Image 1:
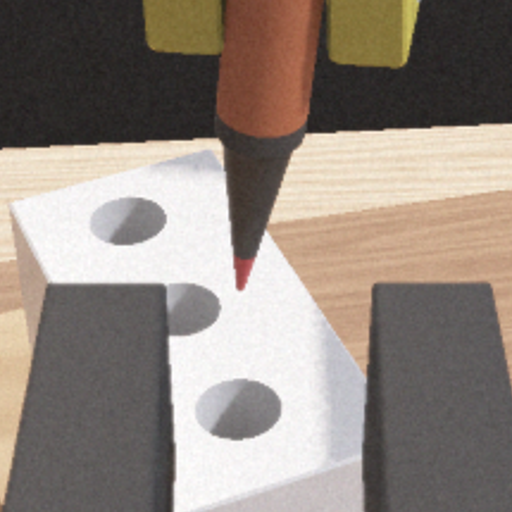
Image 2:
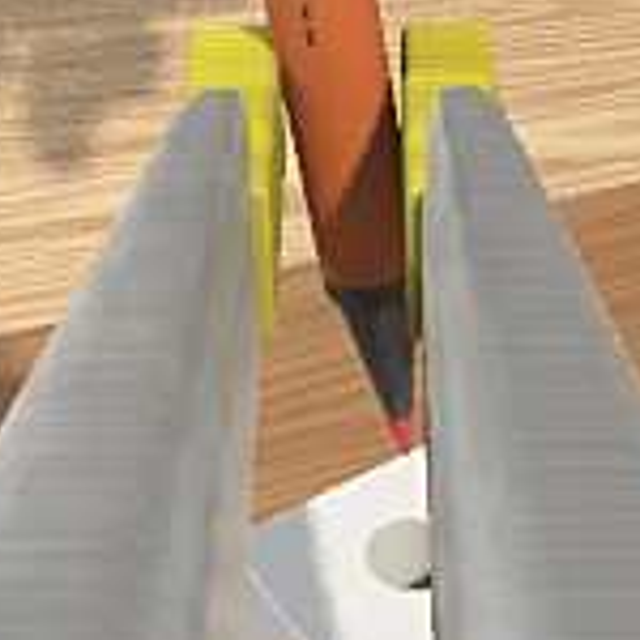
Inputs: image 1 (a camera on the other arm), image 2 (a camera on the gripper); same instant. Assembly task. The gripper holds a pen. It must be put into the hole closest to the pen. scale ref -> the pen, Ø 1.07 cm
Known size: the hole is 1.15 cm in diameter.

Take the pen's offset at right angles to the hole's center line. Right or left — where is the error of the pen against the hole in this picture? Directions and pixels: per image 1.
Right

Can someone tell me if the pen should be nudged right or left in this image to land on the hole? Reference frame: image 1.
It should be nudged left.

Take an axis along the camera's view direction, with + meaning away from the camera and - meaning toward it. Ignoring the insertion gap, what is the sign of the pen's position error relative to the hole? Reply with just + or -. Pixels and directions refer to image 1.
+

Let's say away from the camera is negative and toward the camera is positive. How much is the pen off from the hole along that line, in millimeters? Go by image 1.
-2 mm

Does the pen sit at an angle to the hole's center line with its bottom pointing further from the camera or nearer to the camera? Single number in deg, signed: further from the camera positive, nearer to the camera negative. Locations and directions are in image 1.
+2

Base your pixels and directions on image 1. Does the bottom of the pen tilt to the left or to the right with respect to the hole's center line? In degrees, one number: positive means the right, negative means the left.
-8

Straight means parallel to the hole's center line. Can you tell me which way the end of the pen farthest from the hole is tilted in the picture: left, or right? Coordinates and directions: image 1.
Right
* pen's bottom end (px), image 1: [240, 288]
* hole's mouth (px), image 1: [238, 409]
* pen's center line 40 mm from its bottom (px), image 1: [272, 24]
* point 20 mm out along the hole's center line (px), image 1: [230, 291]
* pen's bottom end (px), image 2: [407, 452]
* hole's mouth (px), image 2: [413, 554]
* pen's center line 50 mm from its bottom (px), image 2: [335, 80]
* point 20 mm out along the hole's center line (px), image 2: [413, 430]
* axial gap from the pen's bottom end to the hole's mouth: 19 mm
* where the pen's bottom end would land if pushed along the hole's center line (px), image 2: [407, 568]
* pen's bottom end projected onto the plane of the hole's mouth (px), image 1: [247, 398]
